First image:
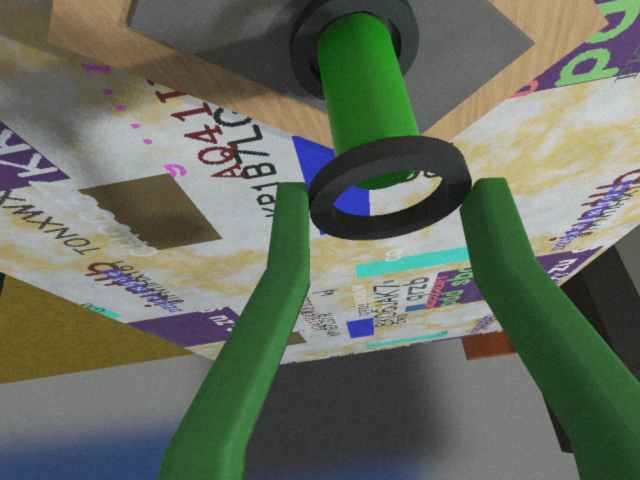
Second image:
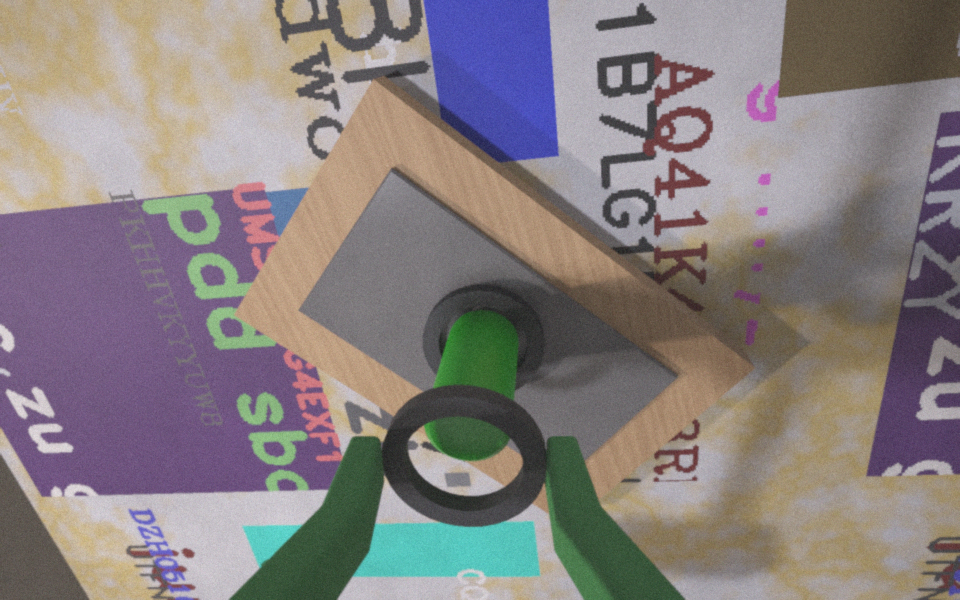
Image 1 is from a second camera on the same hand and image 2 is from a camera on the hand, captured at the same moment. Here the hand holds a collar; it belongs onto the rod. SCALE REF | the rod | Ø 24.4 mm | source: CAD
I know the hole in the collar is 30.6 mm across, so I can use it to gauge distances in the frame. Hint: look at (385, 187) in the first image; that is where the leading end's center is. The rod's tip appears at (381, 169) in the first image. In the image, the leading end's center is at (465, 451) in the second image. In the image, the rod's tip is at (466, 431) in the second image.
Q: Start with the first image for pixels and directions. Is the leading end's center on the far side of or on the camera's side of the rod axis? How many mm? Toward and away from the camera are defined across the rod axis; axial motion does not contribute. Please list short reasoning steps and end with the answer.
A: The first image: leading end at (385, 187), rod at (381, 169)
The second image: leading end at (465, 451), rod at (466, 431)
Let g be the gap along the axis, d the offset away from the first image's camera, and s the offset to the right in the first image
s ≈ -0.2 mm
In the first image it looks 4.8 mm out along the axis: 0.83 g + 0.56 d = 4.8
In the second image it looks 5.0 mm out along the axis: 0.63 g - 0.7 d + 0.32 s = 5.0
Solving: g = 6.6 mm, d = -1.3 mm
Final answer: 1.3 mm to the camera's side
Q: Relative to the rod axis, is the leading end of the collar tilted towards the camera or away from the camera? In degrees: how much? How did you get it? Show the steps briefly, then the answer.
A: If it were straight, the collar would be seen about 59° from end-on
It's seen about 59° from end-on
Its back end leans 59 - 59 = 0°
Final answer: 0°
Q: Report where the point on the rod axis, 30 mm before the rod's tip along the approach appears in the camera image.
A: (405, 269)
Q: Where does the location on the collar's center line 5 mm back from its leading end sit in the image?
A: (388, 203)
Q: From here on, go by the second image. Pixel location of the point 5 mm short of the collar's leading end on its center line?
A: (463, 464)
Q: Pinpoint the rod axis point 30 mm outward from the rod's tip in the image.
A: (450, 517)
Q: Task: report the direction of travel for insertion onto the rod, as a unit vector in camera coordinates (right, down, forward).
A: [0.10, -0.43, 0.90]
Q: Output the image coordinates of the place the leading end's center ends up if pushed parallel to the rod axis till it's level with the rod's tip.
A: (468, 435)
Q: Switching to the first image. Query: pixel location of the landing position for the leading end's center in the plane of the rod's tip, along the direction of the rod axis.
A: (380, 167)
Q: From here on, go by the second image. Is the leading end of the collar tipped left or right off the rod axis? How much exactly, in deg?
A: 0°
